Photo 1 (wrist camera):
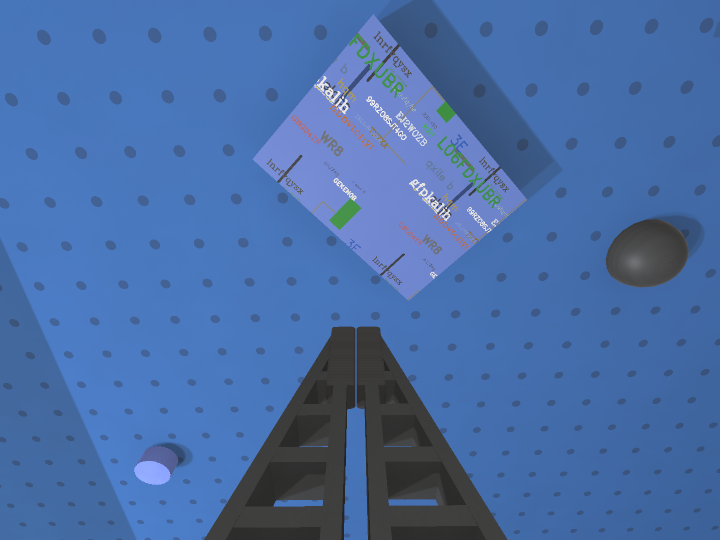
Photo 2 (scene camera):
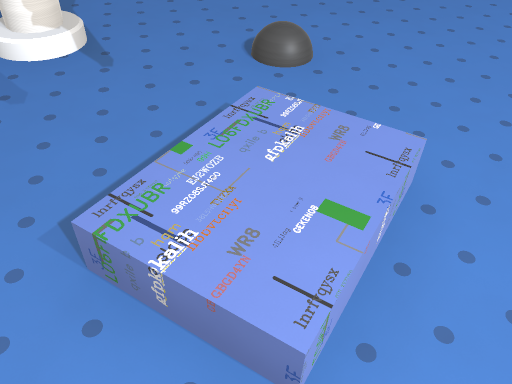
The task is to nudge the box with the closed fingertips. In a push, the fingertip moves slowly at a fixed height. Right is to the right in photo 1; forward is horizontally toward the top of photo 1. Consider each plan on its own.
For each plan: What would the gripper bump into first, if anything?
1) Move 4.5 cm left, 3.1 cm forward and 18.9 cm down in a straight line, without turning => The box
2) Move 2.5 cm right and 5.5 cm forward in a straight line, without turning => Nothing
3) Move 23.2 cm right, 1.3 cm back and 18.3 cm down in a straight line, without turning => Nothing
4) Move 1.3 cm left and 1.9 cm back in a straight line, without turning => Nothing
